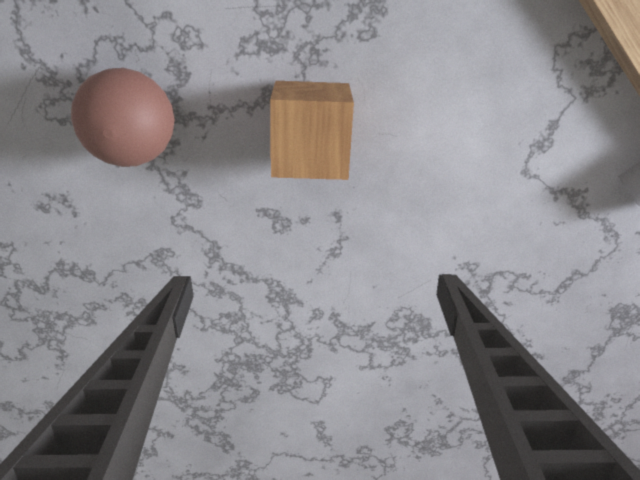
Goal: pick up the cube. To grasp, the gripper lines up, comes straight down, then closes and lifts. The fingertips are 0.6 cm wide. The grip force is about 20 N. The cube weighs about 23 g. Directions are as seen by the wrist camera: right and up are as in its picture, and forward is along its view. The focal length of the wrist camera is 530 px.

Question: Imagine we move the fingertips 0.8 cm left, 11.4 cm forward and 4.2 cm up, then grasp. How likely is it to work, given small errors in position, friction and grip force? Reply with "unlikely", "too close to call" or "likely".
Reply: unlikely

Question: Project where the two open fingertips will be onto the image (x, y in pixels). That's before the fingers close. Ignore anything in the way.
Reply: (233, 172) and (364, 172)

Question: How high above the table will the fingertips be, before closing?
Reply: 1.8 cm

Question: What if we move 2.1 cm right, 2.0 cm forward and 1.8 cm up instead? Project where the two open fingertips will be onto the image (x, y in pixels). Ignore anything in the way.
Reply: (283, 214) and (495, 213)

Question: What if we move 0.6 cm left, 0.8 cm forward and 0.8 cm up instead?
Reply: (177, 251) and (407, 249)

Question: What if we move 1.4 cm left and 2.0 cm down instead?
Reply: (134, 367) and (379, 365)

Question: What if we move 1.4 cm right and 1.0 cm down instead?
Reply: (251, 326) and (496, 324)

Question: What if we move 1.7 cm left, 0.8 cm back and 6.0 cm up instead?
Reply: (108, 27) and (370, 26)

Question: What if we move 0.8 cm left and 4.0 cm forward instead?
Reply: (196, 275) and (383, 274)
